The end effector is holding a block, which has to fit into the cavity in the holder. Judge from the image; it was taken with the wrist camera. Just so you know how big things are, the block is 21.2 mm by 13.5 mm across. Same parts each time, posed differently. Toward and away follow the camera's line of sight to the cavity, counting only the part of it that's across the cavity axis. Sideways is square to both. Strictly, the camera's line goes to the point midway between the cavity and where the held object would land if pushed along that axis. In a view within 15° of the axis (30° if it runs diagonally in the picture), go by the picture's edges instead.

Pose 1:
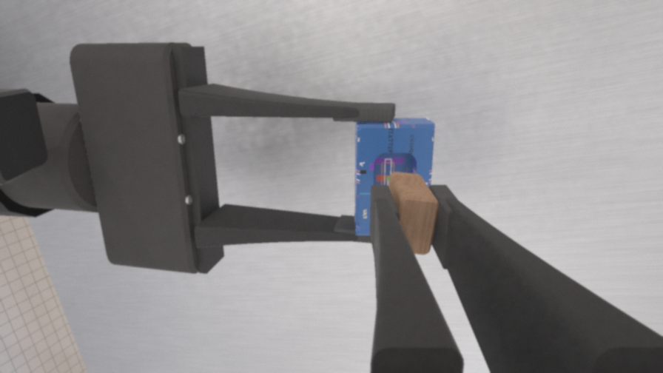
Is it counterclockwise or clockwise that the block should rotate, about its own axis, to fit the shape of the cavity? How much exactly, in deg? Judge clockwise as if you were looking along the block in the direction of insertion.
Counterclockwise, 7 degrees
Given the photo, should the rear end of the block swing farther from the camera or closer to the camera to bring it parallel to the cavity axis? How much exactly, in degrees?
0 degrees
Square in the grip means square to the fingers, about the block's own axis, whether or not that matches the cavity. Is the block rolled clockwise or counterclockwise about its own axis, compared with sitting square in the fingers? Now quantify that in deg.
Clockwise, 7 degrees
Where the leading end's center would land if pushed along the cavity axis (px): (393, 176)

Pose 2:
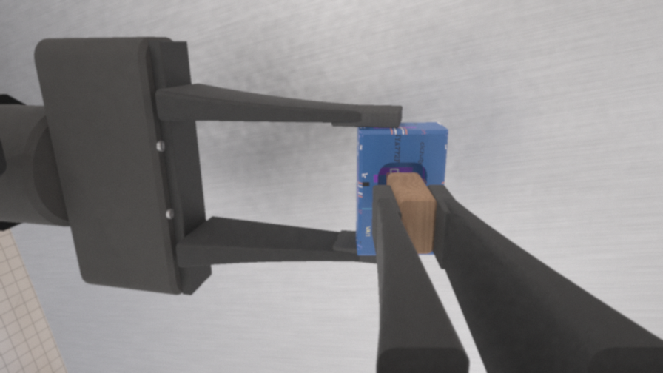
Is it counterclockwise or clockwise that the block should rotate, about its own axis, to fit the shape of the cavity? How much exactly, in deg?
0 degrees
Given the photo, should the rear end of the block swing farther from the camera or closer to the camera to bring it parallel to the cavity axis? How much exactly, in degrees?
0 degrees
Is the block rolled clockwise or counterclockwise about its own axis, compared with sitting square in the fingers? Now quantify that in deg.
0 degrees
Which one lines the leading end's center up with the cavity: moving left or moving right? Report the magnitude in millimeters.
0.0 mm
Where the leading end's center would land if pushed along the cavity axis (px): (401, 194)

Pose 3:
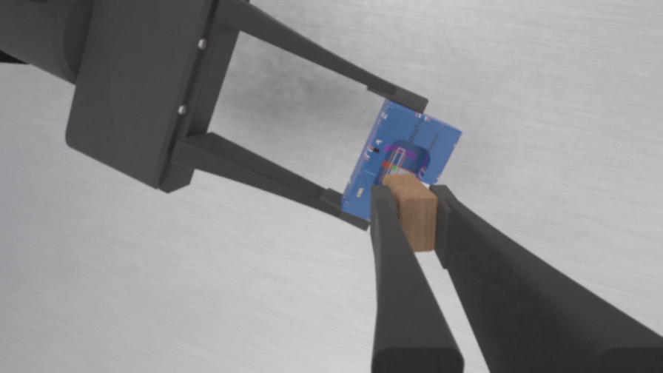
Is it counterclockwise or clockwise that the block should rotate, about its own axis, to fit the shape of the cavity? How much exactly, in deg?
Clockwise, 23 degrees
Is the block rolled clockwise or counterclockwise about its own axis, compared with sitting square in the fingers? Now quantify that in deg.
0 degrees
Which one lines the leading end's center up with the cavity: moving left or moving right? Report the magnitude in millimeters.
Right, 6.5 mm
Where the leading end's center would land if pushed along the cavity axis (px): (390, 181)

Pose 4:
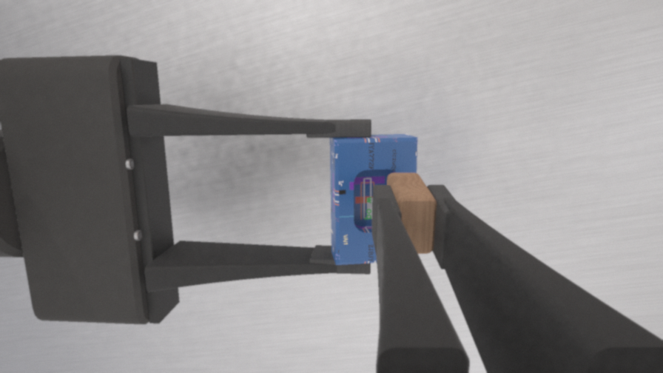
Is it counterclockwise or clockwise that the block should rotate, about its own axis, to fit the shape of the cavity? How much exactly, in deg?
0 degrees
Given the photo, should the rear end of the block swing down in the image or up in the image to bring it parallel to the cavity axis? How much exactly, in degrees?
Up, 6 degrees
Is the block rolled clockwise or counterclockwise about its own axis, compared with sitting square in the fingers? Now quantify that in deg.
0 degrees
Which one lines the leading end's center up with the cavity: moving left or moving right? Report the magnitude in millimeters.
Left, 8.8 mm
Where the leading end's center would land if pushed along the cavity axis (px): (396, 192)

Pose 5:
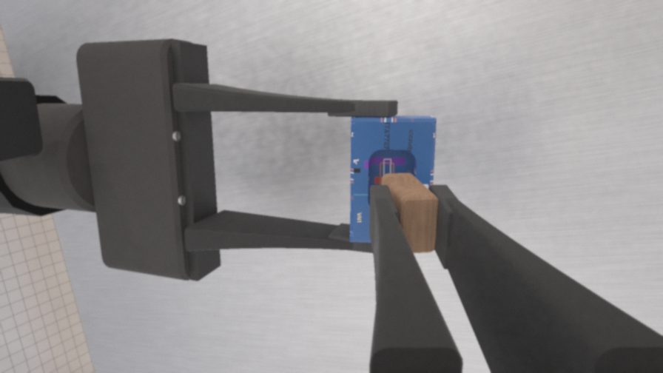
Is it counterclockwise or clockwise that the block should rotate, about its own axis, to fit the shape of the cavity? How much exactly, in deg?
0 degrees
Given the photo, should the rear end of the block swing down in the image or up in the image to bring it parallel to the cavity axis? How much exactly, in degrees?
Up, 4 degrees
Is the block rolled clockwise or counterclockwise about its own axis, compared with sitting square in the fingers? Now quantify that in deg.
0 degrees
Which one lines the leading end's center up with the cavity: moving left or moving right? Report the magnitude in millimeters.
Left, 1.9 mm
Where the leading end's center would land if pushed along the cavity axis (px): (395, 191)

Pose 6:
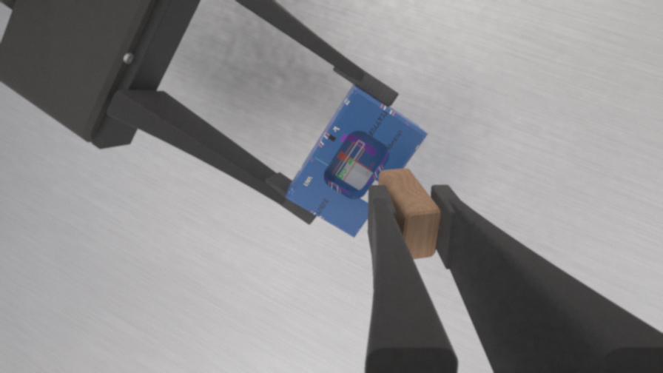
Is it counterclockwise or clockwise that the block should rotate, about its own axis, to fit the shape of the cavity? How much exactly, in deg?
Clockwise, 33 degrees
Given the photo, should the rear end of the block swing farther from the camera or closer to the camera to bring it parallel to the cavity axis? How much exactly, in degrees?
Closer, 16 degrees
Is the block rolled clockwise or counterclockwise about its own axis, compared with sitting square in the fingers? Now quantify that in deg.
Clockwise, 1 degree
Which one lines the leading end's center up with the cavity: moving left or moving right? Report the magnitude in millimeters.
Left, 11.5 mm
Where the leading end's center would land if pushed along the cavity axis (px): (390, 184)

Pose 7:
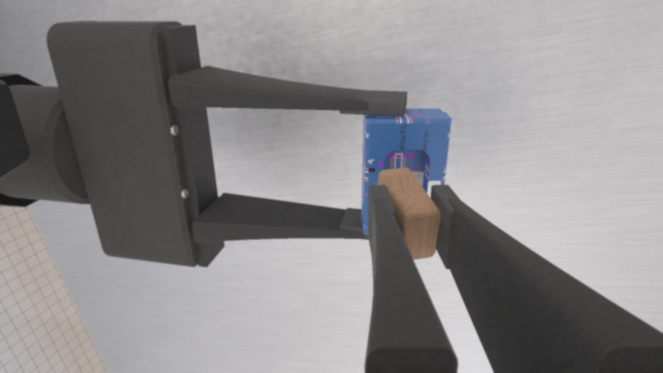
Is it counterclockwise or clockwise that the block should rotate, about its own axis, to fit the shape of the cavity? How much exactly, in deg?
0 degrees
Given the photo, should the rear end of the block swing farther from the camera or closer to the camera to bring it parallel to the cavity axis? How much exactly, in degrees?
Closer, 12 degrees
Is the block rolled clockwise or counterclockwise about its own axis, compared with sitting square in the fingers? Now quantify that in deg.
Clockwise, 1 degree
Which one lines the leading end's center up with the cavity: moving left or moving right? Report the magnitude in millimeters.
Right, 6.7 mm
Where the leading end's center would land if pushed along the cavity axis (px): (388, 175)
